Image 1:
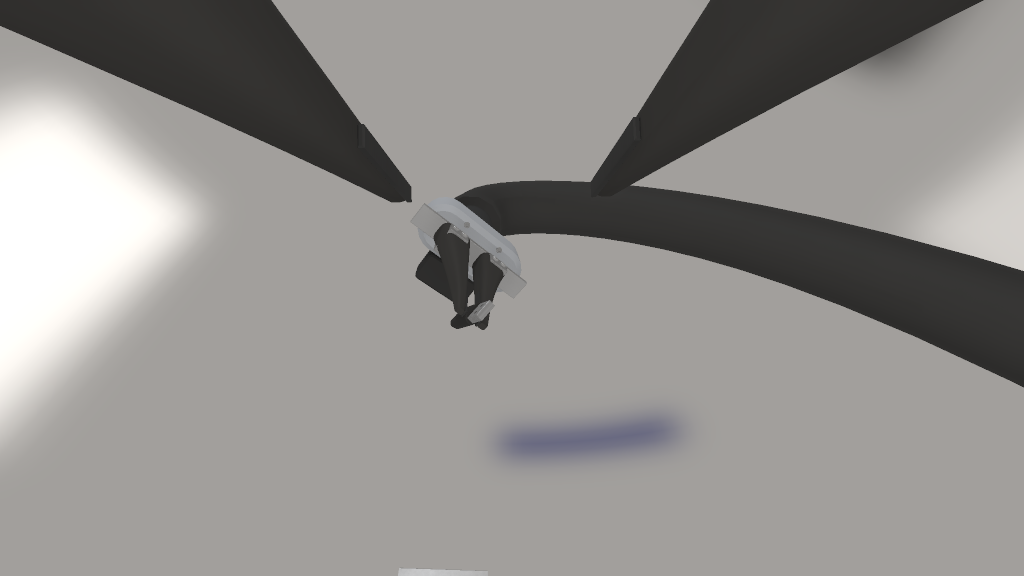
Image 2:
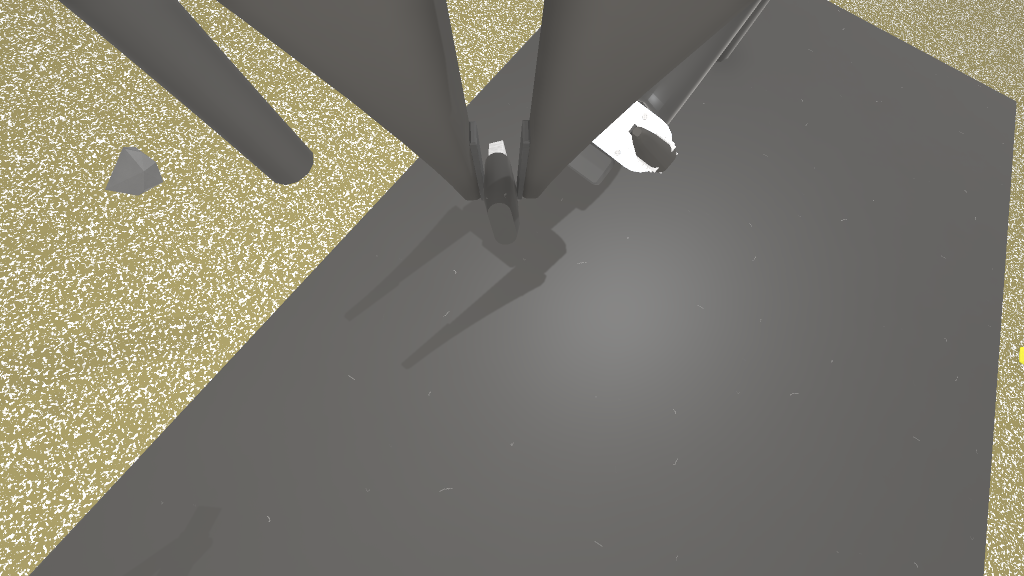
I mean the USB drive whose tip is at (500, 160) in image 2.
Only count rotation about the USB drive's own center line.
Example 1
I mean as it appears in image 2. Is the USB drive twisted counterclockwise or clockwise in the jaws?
counterclockwise
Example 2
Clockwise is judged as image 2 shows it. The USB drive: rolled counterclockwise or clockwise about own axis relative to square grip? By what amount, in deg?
counterclockwise, 12°
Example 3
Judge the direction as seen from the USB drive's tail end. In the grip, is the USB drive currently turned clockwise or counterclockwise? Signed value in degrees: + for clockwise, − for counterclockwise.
-12
